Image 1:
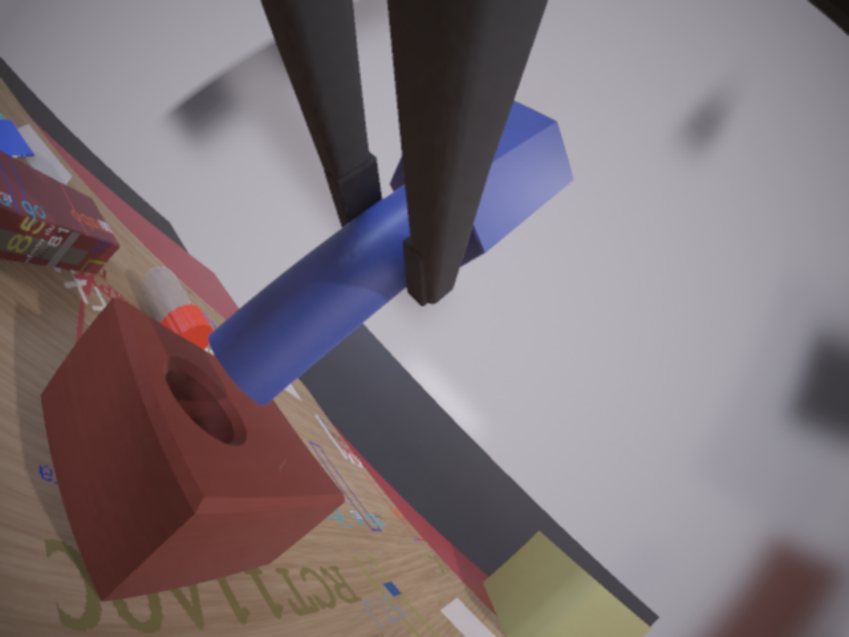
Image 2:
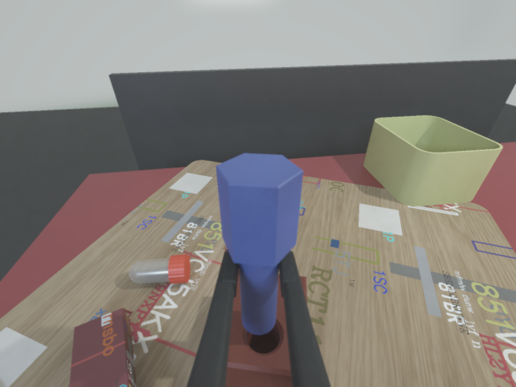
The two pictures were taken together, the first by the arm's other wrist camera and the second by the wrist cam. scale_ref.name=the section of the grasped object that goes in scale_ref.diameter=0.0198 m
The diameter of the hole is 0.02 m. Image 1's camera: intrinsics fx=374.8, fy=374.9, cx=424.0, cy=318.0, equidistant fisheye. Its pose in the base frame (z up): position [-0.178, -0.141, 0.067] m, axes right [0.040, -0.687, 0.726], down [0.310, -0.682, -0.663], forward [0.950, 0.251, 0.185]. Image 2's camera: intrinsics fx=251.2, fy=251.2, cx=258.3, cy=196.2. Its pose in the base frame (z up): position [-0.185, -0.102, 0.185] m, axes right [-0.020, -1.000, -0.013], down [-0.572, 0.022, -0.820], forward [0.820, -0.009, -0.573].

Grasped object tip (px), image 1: (237, 369)
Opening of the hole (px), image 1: (206, 400)
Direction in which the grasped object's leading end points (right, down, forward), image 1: [-0.74, 0.63, -0.25]
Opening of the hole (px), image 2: (263, 333)
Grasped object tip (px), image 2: (258, 318)
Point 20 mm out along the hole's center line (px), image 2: (263, 314)
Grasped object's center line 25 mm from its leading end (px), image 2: (258, 289)
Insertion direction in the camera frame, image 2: [0.01, 0.82, 0.57]
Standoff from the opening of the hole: 8 mm
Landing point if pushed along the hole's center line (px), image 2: (258, 325)
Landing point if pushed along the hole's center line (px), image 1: (212, 394)
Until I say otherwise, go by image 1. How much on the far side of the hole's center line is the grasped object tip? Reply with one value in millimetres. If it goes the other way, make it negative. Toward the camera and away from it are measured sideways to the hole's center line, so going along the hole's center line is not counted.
5
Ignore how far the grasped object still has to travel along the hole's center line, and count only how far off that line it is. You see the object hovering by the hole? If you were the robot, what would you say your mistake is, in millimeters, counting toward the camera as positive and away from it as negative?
-5 mm
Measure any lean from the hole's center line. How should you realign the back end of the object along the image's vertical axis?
Tilt it up
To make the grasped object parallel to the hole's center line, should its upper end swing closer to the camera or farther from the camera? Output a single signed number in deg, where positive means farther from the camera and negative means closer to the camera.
-3.3
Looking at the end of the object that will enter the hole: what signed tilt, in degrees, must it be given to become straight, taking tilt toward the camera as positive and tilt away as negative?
-3.3°
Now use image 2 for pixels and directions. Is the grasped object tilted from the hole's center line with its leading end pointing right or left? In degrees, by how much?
0.8 degrees left
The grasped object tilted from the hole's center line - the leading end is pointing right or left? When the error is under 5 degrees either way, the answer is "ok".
ok
